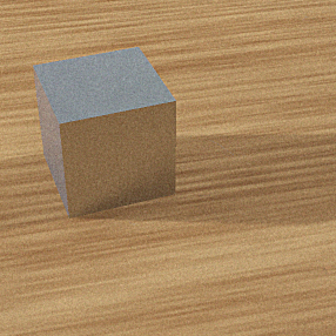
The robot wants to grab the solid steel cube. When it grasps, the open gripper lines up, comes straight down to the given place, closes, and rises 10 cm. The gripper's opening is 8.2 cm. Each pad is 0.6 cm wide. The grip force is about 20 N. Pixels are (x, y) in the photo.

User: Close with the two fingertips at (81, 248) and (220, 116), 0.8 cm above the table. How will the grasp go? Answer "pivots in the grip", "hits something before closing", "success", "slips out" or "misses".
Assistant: slips out
